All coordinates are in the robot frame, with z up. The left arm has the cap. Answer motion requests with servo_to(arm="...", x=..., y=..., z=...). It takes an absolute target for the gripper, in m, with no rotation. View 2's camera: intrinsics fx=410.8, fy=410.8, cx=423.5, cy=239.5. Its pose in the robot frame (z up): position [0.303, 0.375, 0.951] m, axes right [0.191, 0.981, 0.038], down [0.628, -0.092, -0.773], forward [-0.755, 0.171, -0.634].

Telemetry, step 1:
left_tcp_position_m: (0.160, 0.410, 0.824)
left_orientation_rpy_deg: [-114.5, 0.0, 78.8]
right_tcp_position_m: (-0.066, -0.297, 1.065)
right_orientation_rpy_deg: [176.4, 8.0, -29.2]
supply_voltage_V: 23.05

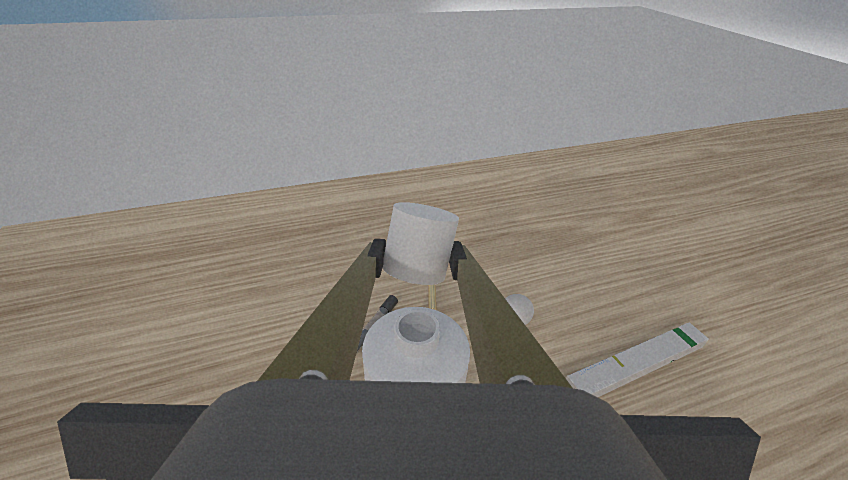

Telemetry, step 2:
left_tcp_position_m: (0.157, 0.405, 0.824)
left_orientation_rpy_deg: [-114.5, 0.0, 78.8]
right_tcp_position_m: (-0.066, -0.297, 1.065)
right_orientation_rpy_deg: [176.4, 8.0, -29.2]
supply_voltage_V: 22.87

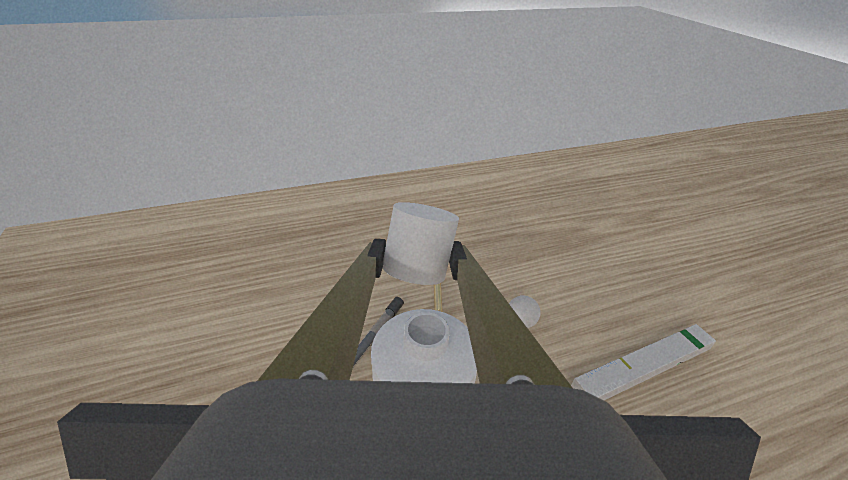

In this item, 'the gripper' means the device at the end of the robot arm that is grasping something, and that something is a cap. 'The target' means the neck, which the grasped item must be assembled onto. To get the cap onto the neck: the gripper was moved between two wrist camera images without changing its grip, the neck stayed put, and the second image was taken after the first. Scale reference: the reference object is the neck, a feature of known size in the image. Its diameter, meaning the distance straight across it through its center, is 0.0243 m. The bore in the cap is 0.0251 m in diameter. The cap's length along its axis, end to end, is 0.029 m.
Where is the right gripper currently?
(-0.066, -0.297, 1.065)
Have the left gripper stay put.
servo_to(arm="left", x=0.157, y=0.405, z=0.824)
